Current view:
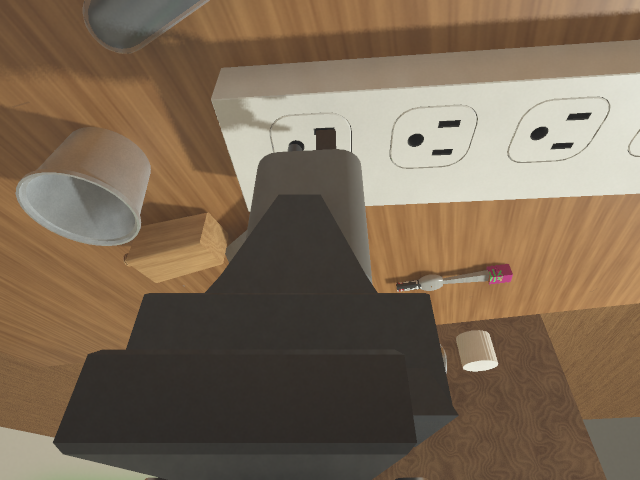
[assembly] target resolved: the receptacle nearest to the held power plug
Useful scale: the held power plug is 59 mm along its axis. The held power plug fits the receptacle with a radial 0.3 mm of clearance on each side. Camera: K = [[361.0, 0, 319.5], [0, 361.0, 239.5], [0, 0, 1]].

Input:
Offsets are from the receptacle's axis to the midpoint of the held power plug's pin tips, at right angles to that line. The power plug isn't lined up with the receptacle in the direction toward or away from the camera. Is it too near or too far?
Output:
Too near
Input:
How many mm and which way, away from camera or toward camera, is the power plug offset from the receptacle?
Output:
9.0 mm toward the camera.
